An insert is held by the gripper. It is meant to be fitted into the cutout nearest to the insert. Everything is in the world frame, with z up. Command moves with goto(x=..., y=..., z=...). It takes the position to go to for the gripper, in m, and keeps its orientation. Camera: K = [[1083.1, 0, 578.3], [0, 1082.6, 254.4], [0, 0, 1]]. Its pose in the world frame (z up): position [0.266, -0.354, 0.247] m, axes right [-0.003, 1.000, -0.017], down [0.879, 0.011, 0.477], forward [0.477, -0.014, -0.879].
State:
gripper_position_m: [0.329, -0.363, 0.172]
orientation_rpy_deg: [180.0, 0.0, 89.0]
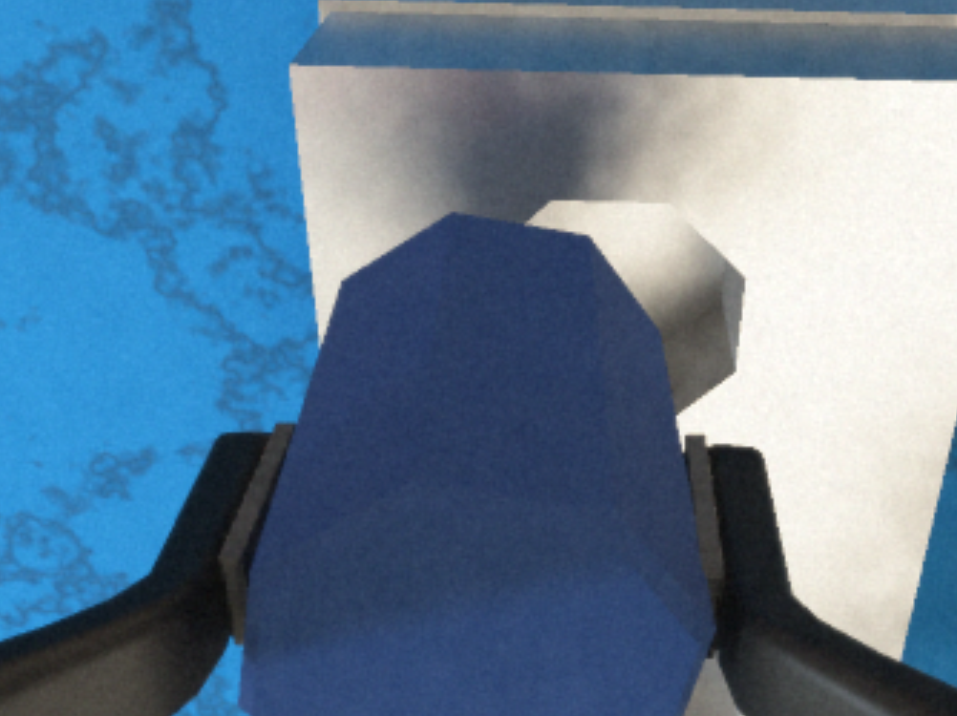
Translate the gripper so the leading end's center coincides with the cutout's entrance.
goto(x=0.337, y=-0.351, z=0.153)
